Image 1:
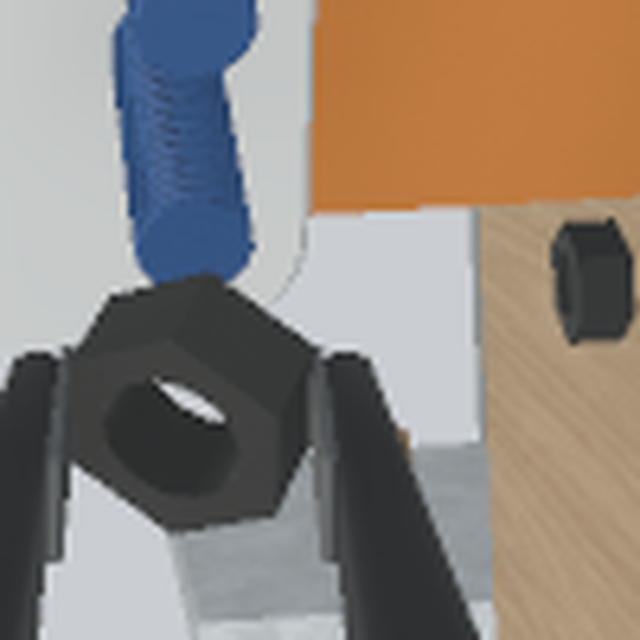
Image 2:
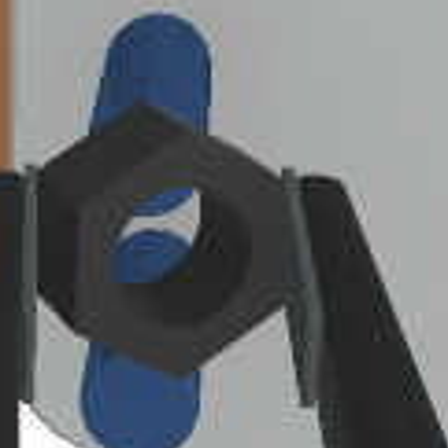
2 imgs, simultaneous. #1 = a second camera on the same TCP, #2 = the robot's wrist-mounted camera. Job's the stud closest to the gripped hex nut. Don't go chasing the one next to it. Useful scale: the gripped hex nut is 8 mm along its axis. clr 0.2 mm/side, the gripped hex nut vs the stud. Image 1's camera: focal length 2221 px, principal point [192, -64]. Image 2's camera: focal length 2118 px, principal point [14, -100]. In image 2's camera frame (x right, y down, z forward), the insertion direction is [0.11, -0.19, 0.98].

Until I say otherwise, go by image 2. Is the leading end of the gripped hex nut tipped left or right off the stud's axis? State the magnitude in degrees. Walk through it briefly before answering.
Leading end at [135, 217]
10 mm back along its center line: [193, 265]
If it were straight, that would be at [128, 266]
The difference has a component of 64.0 px right
At about 14.63 px/mm, that's 64.0 / 14.63 = 4.4 mm
Its back end leans asin(4.4 / 10) = 26° that way, so its leading end points left
Answer: Left, 26 degrees
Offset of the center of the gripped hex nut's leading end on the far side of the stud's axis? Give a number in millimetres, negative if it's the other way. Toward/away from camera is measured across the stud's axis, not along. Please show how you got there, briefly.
Image 2: leading end at [135, 217], stud at [144, 160]
Image 1: leading end at [211, 366], stud at [194, 248]
Let g be the gap along the axis, d the offset away from image 2's camera, and s the offset to the right in image 2
s ≈ 0.0 mm
In image 2 it looks 4.2 mm out along the axis: 0.31 g + 0.95 d = 4.2
In image 1 it looks 8.8 mm out along the axis: 0.63 g - 0.75 d - 0.19 s = 8.8
Solving: g = 13.9 mm, d = -0.1 mm
Answer: -0.1
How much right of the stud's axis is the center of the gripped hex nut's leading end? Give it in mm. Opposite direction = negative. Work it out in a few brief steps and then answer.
Leading end at [135, 217], stud at [144, 160]
Gap along the axis ≈ 13.9 mm
Pushed straight on, it lands at [144, 160]
Its miss has a component of 0.4 px right
Scale that way ≈ 12.61 px/mm
Offset = 0.4 / 12.61 = 0.0 mm
Answer: 0.0
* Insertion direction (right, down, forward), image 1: [-0.09, -0.51, 0.86]
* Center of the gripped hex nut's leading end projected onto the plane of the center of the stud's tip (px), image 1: [194, 249]
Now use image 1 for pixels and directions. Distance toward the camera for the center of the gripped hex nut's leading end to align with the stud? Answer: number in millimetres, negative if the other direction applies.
0.0
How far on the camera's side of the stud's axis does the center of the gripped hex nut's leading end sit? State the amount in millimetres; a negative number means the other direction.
0.0
